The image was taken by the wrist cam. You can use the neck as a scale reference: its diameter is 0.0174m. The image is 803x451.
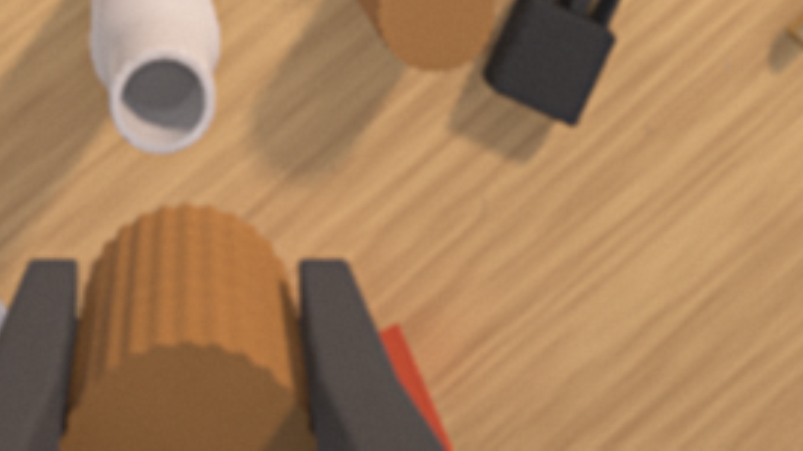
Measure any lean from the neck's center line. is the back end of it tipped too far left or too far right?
left
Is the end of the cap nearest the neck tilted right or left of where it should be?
right
